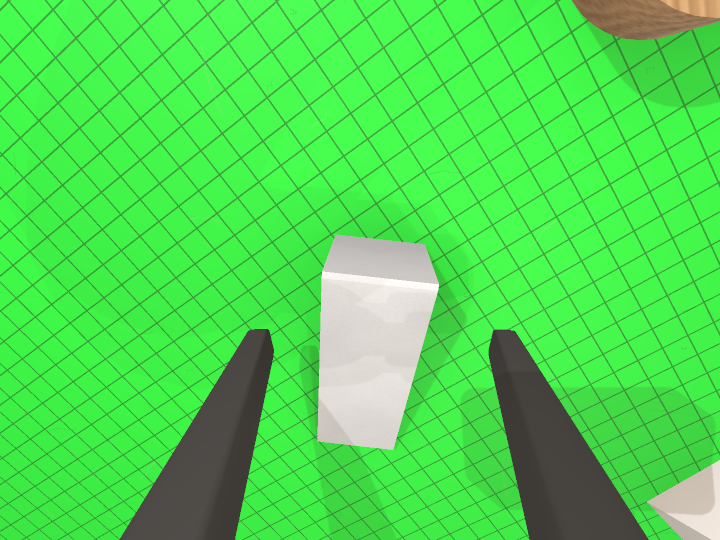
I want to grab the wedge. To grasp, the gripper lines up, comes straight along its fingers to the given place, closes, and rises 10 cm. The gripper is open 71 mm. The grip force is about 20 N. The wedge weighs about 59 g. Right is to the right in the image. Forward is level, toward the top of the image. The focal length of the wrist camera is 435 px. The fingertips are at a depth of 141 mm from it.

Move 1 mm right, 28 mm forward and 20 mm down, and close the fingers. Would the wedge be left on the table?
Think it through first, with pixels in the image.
Open fingertips: [283, 242] and [488, 241]
Their height above the table: 8 mm
Way in: clear.
The fingers overlap it by 32 mm from their tips.
Width at the pads: 34 mm
Once gripped, the pads press on it head-on.
Weight: about 59 g
Center of mass: [369, 336]
The pads can hold that.
Answer: No
